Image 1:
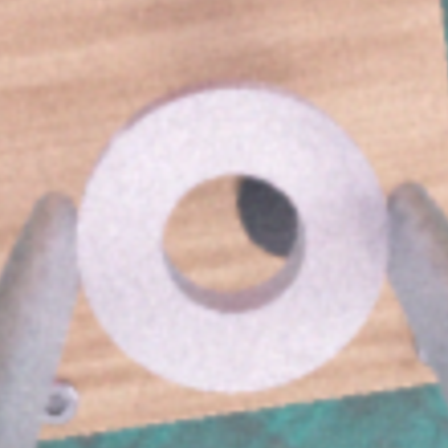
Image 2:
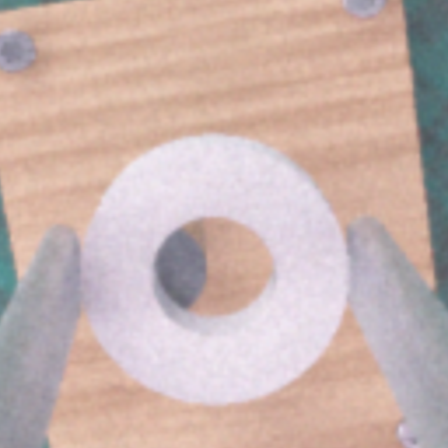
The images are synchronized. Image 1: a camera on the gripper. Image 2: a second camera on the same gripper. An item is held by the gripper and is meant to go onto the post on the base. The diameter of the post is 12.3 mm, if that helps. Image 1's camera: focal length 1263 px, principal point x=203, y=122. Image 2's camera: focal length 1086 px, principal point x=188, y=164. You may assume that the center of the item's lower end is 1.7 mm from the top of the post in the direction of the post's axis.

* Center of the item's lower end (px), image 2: x=214, y=260
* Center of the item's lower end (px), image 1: x=229, y=225
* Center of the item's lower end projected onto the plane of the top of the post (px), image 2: x=213, y=256
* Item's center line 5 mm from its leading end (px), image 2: x=213, y=272
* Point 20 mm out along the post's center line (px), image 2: x=153, y=324
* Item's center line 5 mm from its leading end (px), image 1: x=232, y=238
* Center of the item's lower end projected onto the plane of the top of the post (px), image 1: x=229, y=220
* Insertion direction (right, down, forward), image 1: [-0.01, -0.19, 0.98]
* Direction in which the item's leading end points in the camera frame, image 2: [0.03, -0.19, 0.98]
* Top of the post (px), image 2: x=157, y=271

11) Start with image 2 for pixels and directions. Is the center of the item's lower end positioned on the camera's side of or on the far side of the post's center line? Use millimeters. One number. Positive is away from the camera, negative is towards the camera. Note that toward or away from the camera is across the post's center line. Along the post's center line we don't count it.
-2
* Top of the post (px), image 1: x=295, y=203

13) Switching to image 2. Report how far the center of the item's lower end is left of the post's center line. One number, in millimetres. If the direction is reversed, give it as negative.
-7

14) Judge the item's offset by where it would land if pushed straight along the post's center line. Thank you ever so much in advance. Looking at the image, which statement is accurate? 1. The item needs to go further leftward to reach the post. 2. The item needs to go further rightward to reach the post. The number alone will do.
1
